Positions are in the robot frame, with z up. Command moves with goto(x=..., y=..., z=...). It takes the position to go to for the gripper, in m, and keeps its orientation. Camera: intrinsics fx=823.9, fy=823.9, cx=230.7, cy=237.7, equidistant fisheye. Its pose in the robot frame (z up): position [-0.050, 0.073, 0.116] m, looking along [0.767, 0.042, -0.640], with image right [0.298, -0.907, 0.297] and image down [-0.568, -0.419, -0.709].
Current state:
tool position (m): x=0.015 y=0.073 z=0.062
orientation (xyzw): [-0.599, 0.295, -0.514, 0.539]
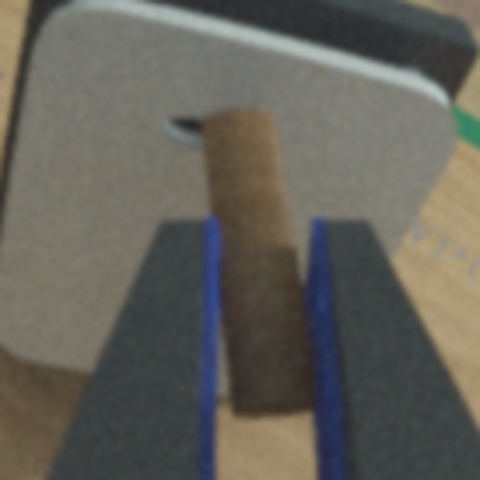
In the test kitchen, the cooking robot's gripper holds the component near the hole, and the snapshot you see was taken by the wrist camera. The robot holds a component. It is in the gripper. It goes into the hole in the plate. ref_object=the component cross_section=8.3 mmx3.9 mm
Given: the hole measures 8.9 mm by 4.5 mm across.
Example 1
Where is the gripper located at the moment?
x=0.015 y=0.073 z=0.062

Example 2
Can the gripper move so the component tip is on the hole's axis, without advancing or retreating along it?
goto(x=0.014, y=0.076, z=0.057)
